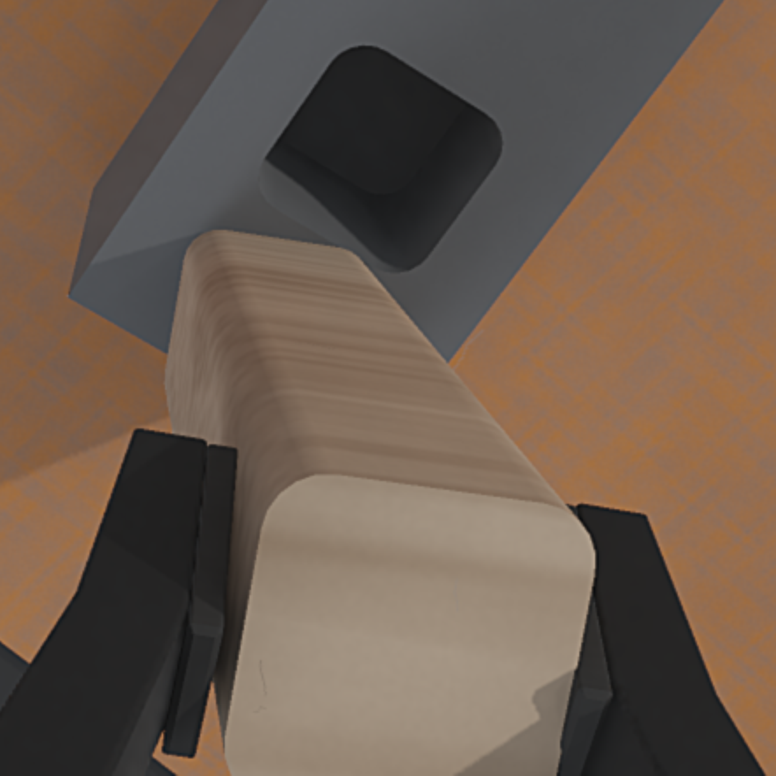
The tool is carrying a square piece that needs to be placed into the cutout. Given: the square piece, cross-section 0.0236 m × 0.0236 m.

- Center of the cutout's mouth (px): (380, 161)
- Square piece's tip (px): (266, 330)
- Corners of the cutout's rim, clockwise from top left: (353, 30), (518, 134), (405, 286), (242, 189)
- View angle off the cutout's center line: 21°
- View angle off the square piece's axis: 14°
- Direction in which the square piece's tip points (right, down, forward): [-0.11, -0.09, 0.99]
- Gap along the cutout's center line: 3.5 mm
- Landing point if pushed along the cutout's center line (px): (266, 317)
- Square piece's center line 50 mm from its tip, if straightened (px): (268, 554)
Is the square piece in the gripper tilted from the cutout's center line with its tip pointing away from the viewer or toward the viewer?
Away
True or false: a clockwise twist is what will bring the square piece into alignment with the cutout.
True
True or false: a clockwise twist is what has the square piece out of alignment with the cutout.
False
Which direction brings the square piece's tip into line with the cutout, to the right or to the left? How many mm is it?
Right, 15.9 mm
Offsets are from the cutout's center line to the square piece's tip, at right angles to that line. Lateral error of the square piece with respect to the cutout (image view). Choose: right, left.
Left
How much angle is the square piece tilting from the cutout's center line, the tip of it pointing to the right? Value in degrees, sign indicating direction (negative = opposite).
-6
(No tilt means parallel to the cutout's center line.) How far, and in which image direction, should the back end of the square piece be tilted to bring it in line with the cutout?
6° to the left
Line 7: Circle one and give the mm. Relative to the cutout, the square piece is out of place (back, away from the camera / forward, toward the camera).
Back, away from the camera, 20.2 mm
